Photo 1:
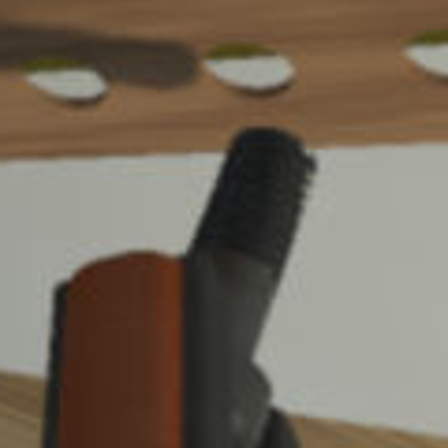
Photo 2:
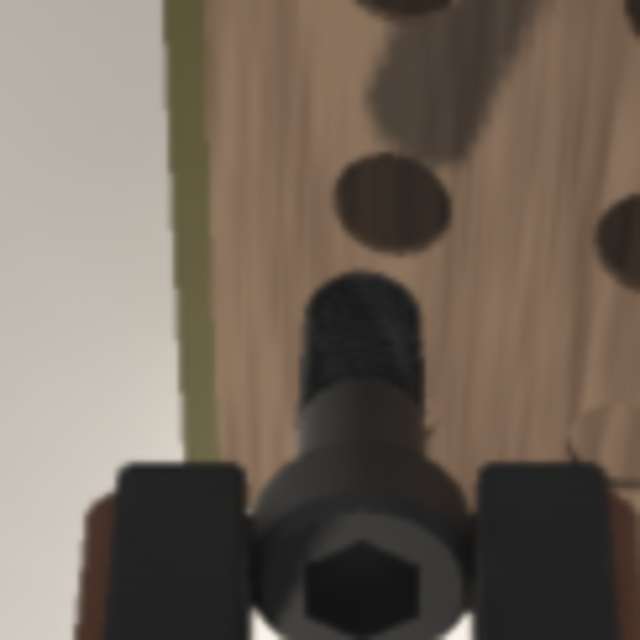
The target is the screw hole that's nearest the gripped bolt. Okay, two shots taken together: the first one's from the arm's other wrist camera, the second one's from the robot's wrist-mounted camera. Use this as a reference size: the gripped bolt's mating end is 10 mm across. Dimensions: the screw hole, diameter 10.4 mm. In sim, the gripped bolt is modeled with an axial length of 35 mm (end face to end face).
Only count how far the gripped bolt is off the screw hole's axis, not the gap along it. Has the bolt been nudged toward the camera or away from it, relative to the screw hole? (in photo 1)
Toward it
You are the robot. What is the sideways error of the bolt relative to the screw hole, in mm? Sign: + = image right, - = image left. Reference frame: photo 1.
+4.4 mm
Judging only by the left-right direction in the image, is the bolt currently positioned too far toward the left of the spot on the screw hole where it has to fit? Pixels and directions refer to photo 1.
No
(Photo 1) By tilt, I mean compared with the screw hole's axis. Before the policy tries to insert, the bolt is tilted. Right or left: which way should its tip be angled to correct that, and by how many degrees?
Left, 9 degrees
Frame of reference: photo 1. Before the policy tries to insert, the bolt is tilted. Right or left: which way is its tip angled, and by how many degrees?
Right, 9 degrees
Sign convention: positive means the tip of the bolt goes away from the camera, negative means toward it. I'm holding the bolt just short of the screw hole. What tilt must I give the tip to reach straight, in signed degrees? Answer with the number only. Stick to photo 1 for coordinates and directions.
-9
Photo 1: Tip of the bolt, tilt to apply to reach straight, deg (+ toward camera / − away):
9°
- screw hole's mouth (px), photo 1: [246, 72]
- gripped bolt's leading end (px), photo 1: [274, 156]
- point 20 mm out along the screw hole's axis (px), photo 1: [218, 235]
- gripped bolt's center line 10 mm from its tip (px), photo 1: [247, 229]
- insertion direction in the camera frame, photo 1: [0.16, -0.92, 0.35]
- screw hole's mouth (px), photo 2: [391, 205]
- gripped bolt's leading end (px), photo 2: [361, 319]
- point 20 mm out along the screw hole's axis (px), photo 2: [341, 340]
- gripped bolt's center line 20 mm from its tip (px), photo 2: [361, 462]
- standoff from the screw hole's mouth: 10.7 mm
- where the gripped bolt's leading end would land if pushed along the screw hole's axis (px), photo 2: [387, 249]
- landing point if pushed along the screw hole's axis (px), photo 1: [287, 70]
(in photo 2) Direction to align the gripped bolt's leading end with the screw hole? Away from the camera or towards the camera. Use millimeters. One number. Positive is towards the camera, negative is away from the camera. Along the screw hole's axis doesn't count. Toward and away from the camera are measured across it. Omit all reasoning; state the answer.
4.5
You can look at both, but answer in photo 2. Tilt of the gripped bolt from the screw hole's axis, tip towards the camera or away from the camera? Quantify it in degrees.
7 deg away
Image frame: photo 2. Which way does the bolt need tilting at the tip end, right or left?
Right
